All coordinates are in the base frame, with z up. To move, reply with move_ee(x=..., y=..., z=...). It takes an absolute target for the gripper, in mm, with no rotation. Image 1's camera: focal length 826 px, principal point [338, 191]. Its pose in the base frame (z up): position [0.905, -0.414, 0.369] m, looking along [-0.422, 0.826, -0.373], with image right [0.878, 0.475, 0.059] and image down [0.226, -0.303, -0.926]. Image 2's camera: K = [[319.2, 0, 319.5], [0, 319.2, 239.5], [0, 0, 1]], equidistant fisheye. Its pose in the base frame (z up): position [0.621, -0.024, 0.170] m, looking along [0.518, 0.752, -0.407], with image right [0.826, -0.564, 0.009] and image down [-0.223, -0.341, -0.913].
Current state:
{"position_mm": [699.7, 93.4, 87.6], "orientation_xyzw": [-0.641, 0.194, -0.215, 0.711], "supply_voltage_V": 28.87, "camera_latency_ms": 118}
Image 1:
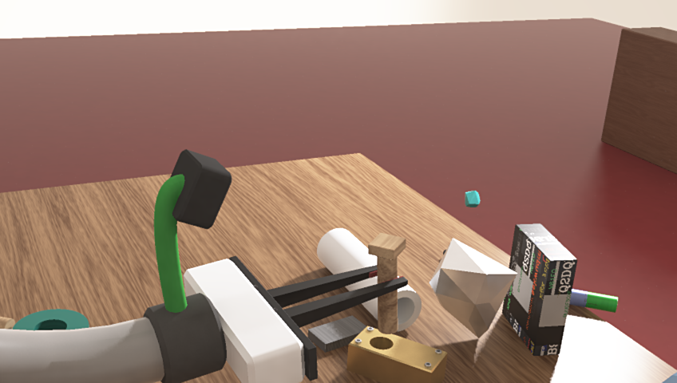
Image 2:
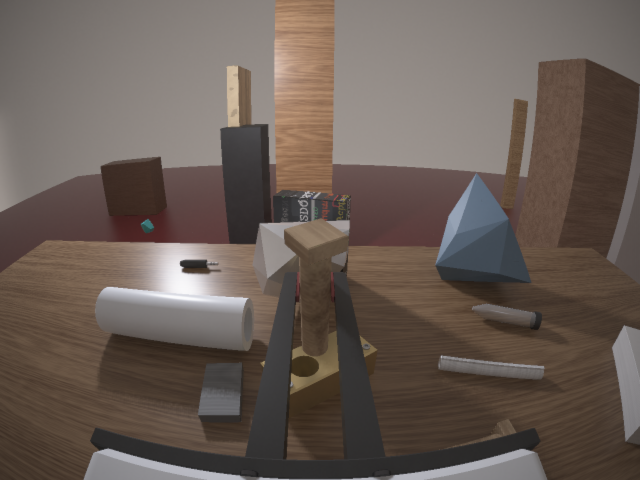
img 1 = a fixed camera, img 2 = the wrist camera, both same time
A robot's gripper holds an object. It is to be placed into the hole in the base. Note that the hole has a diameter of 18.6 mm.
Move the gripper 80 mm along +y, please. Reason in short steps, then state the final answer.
Now at [699.7, 93.4, 87.6]
Move by [0.0, 80.0, 0.0]
x: 699.7 + 0.0 = 699.7
y: 93.4 + 80.0 = 173.4
z: 87.6 + 0.0 = 87.6
Final answer: move_ee(x=699.7, y=173.4, z=87.6)
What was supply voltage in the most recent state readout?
28.87 V
